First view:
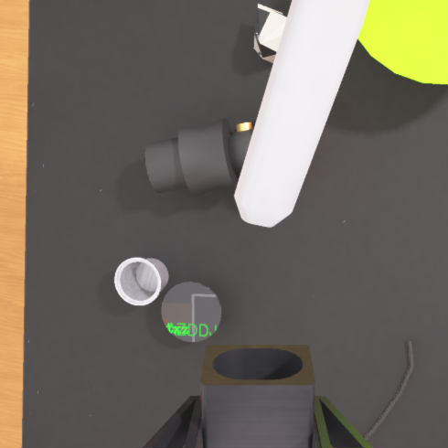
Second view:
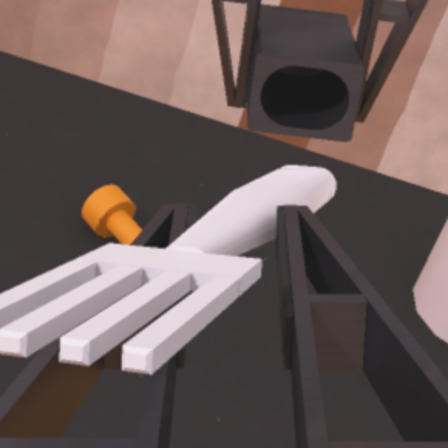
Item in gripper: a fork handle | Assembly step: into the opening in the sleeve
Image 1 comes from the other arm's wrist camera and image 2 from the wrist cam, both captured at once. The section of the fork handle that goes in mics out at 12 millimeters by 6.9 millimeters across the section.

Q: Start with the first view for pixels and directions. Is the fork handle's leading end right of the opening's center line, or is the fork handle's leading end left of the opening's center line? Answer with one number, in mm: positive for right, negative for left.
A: 0.0
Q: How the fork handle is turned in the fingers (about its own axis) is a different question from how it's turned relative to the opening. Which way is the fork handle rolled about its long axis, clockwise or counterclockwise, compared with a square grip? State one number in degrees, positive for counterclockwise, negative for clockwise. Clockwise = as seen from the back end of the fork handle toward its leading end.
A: -2
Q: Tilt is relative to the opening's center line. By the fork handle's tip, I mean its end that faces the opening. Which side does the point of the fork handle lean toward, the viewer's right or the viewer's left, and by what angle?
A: The viewer's left, 16°
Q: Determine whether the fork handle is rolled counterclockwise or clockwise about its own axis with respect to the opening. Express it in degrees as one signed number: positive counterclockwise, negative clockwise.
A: 7
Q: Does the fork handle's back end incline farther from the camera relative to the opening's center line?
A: no
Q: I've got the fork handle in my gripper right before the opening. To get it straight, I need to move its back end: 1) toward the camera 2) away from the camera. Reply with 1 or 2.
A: 2
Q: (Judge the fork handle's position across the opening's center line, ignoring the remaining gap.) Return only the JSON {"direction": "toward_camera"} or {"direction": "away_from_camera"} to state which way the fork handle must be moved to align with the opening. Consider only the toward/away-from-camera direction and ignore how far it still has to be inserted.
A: {"direction": "toward_camera"}
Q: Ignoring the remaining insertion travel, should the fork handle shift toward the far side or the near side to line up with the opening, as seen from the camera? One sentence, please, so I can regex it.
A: It should shift toward the near side.
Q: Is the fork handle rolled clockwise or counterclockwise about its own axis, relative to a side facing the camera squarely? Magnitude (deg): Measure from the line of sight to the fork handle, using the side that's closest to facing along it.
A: counterclockwise, 14°
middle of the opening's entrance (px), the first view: [257, 363]
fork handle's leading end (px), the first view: [257, 219]
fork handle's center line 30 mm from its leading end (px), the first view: [307, 72]
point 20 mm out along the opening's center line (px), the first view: [257, 275]
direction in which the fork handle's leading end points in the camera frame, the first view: [-0.28, 0.71, 0.65]
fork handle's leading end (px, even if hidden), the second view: [308, 182]
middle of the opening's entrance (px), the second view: [305, 98]
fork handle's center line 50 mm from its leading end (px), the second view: [245, 221]
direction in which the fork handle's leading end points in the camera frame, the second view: [0.24, -0.04, 0.97]
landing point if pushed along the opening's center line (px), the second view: [300, 122]
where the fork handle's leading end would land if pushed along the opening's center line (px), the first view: [257, 351]
